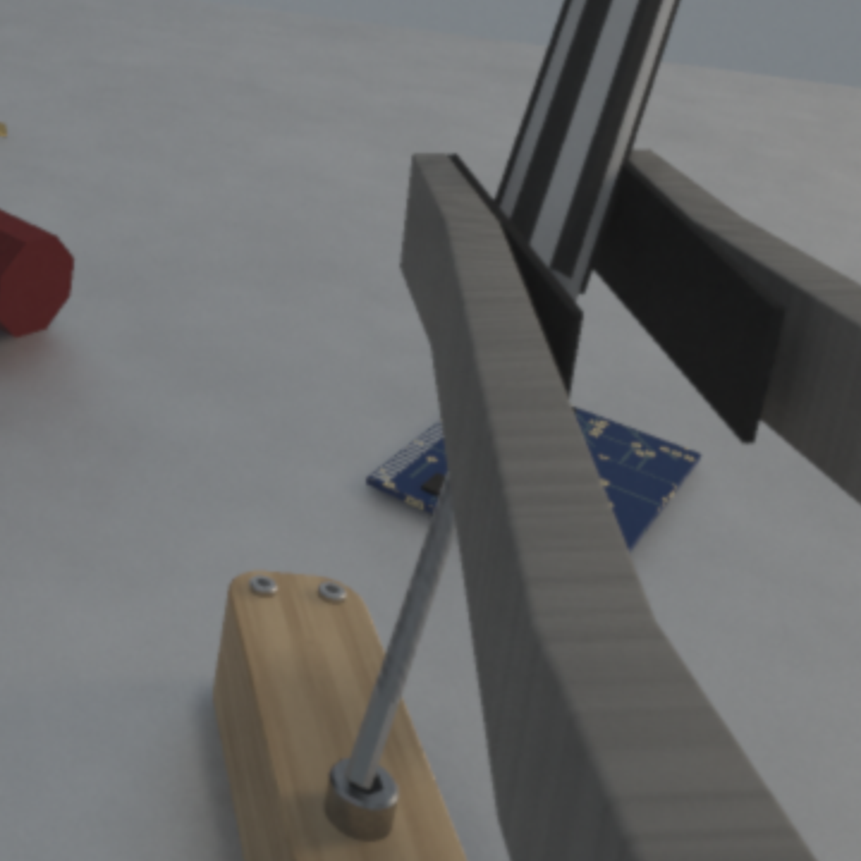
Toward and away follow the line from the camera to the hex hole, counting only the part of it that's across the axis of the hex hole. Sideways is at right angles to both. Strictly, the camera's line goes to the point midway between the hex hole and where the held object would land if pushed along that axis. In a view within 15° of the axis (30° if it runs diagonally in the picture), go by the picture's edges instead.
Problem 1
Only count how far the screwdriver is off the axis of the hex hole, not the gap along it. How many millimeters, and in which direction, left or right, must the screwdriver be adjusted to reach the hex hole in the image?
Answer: 0.8 mm, right
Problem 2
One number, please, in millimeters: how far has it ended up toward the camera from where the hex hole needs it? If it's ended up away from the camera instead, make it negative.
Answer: +2.0 mm
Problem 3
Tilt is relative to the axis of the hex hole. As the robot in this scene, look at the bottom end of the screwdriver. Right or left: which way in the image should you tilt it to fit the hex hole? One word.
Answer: right
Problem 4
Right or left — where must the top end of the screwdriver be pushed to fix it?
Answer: It must be pushed to the left.
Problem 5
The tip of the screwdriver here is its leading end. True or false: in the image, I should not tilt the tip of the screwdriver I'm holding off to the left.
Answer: True
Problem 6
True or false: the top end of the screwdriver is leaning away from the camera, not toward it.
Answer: True
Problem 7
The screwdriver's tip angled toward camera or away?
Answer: toward
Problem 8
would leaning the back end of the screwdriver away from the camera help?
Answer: no
